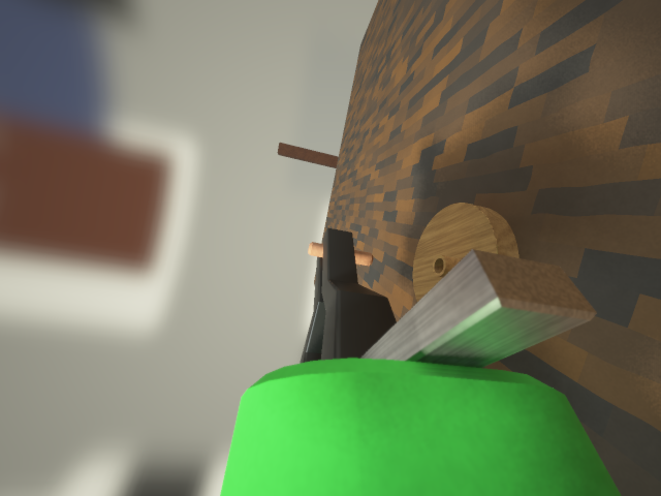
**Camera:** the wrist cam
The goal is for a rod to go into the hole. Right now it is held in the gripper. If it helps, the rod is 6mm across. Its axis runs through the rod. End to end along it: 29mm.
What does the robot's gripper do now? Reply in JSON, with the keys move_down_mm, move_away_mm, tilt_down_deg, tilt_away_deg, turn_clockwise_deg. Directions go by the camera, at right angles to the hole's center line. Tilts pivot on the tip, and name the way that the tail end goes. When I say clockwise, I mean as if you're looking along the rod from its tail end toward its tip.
{"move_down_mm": -2.8, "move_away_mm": 3.4, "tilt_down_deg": 0, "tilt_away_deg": -2, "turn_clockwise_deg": 0}
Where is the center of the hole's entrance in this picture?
(438, 265)
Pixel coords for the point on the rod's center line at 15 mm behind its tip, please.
(339, 253)
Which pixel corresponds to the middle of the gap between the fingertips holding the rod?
(333, 246)
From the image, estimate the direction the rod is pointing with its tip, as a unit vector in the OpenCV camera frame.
[0.97, 0.19, 0.13]
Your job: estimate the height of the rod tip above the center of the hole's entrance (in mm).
35.8
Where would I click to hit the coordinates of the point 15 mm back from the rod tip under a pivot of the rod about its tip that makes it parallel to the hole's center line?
(339, 254)
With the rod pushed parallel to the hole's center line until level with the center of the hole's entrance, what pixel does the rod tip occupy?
(442, 272)
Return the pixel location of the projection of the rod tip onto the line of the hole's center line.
(370, 253)
